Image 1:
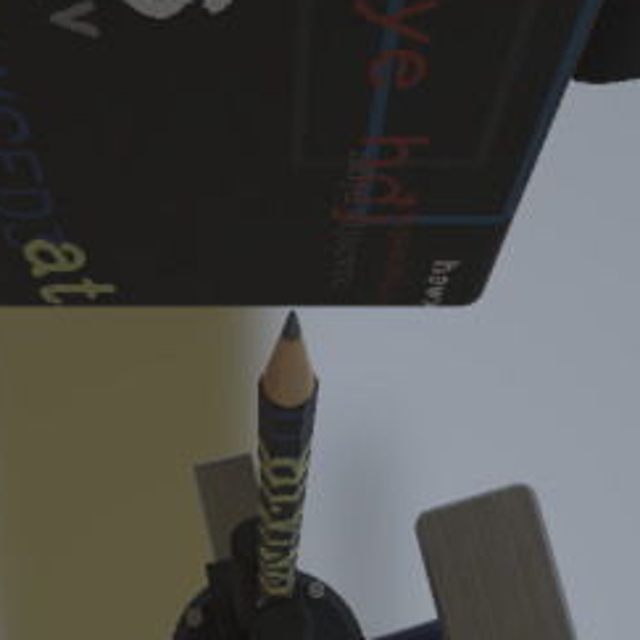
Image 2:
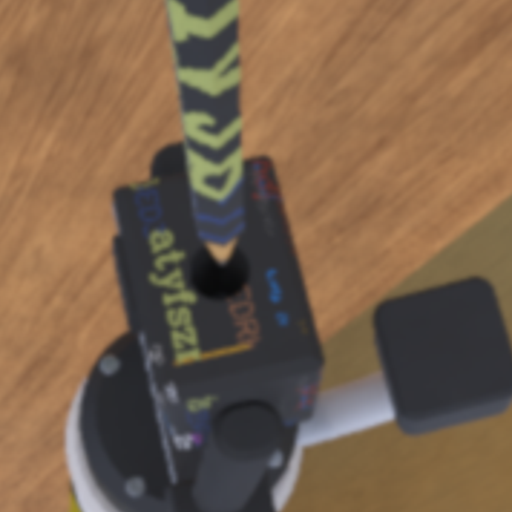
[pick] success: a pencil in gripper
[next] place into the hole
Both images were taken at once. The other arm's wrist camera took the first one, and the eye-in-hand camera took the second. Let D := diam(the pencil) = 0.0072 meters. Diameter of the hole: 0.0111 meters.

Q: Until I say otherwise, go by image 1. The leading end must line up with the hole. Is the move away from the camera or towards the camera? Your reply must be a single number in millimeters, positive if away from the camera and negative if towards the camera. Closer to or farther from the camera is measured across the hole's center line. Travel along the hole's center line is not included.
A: -0.3
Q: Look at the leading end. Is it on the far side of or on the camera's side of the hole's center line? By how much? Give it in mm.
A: far side, 0.3 mm
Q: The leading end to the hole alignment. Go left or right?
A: left
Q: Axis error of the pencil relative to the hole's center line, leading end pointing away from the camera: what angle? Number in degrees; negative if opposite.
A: 0
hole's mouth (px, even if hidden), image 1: (196, 144)
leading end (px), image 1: (292, 313)
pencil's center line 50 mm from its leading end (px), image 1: (282, 491)
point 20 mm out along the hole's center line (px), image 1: (210, 292)
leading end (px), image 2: (222, 262)
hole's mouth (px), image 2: (219, 271)
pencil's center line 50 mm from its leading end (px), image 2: (208, 88)
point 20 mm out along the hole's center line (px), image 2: (214, 225)
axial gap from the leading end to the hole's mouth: 24.5 mm
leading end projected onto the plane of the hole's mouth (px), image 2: (227, 314)
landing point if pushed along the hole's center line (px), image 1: (303, 139)
